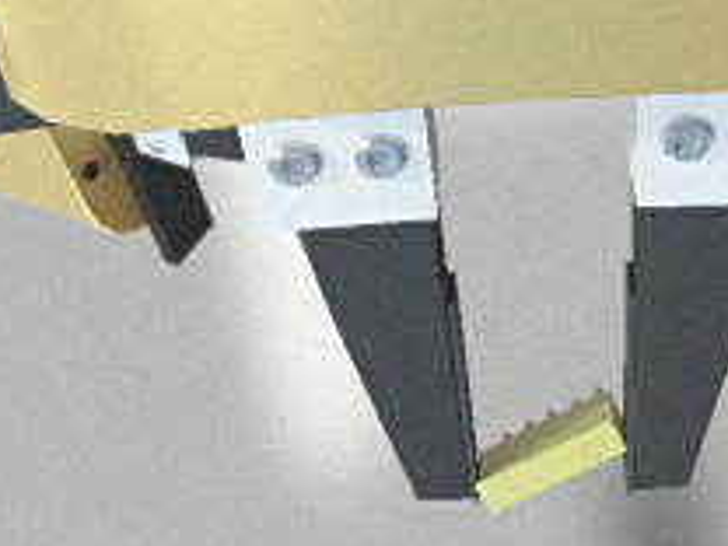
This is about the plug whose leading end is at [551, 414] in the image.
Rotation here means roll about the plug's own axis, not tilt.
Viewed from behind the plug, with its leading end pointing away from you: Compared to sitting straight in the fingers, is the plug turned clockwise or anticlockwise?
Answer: Anticlockwise
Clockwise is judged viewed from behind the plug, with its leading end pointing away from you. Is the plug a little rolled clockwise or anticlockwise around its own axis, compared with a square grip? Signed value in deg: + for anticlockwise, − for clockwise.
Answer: 24
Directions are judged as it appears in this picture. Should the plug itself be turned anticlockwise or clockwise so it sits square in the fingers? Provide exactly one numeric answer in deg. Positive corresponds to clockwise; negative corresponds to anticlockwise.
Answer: 24
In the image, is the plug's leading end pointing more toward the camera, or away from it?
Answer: Away
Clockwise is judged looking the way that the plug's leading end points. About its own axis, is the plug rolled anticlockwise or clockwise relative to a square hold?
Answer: Anticlockwise
